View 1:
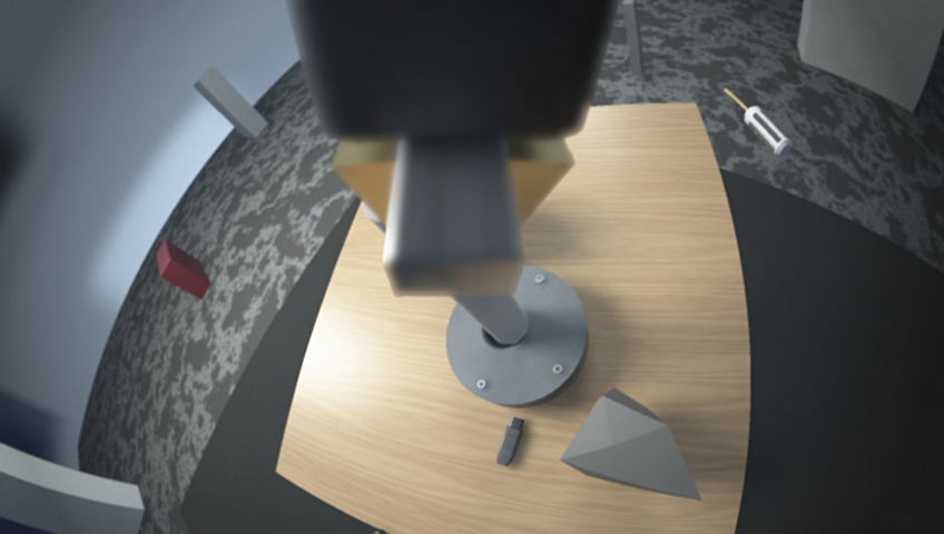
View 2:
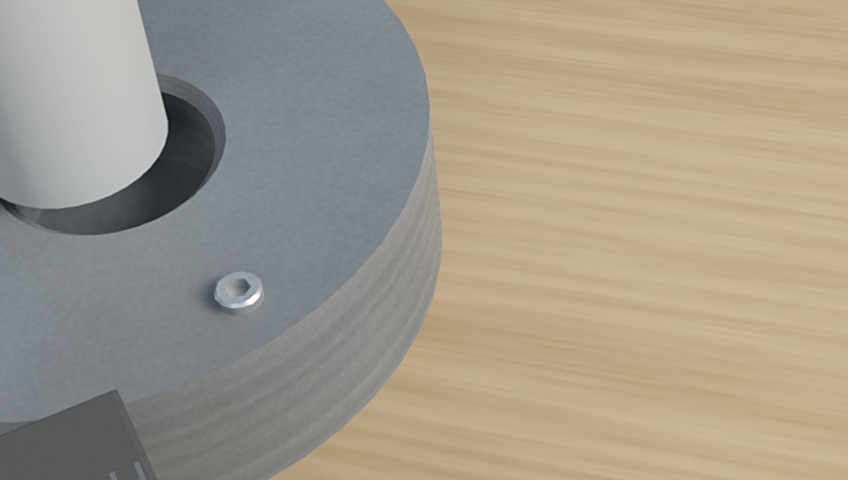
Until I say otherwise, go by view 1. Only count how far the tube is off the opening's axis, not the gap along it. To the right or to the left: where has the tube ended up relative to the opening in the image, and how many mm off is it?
To the right, 4.1 mm
